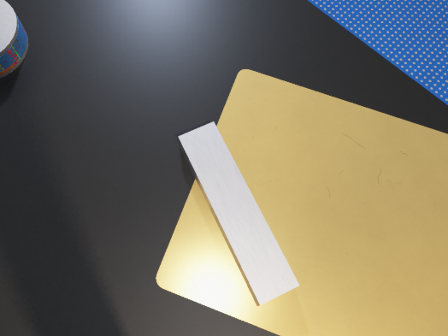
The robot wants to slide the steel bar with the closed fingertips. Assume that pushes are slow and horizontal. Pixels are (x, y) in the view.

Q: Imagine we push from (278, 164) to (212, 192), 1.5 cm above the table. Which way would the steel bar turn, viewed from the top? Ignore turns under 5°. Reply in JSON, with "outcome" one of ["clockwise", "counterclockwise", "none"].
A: {"outcome": "counterclockwise"}
